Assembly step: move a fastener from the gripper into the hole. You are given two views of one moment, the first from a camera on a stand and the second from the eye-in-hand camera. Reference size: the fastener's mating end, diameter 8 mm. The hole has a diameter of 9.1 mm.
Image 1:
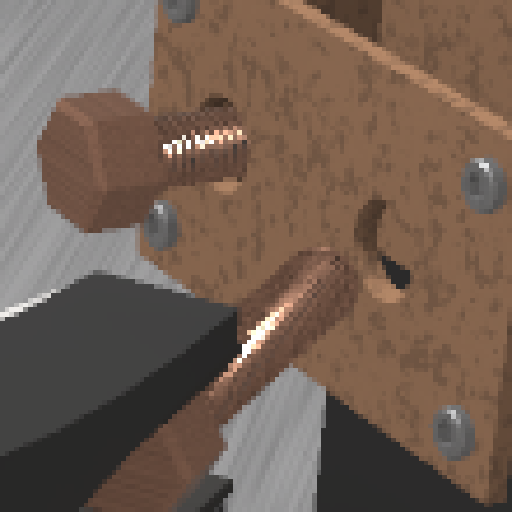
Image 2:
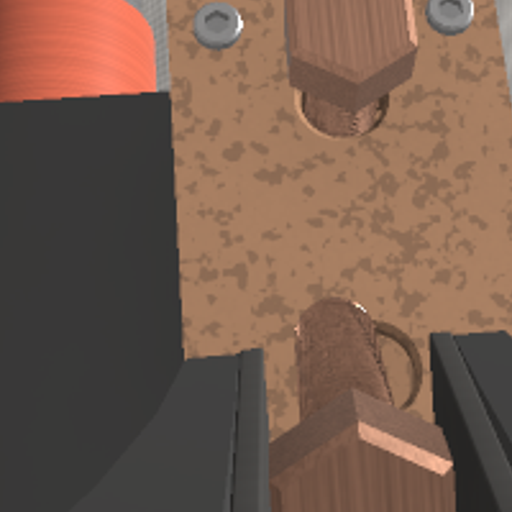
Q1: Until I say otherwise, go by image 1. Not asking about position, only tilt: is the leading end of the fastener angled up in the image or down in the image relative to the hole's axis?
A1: up
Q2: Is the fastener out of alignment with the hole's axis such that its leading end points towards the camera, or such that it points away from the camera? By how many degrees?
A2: 28° away
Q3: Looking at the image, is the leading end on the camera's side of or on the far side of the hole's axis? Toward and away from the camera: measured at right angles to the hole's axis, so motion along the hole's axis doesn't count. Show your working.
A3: Image 1: leading end at [325, 281], hole at [383, 250]
Image 2: leading end at [334, 334], hole at [371, 370]
Let g be the gap along the axis, d the offset away from image 1's camera, and s the offset downward in image 1
s ≈ 2.0 mm
In image 1 it looks 6.2 mm out along the axis: 0.83 g + 0.55 d = 6.2
In image 2 it looks -4.3 mm across the axis (right is positive): -0.74 d - 0.67 s = -4.3
Solving: g = 4.8 mm, d = 4.0 mm
Final answer: far side
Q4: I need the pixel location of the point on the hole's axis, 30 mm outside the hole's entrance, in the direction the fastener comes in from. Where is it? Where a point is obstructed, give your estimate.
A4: [124, 294]
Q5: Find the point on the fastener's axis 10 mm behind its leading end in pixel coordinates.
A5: [283, 317]
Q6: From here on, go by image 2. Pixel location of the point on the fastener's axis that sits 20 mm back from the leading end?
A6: [345, 403]
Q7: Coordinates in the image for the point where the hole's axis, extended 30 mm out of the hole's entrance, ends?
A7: [395, 277]
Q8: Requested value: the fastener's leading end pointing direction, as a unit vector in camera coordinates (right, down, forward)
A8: [-0.09, -0.11, 0.99]
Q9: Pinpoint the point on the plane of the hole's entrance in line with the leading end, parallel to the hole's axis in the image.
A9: [332, 347]
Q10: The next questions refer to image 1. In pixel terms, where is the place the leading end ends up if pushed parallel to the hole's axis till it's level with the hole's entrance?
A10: [364, 274]
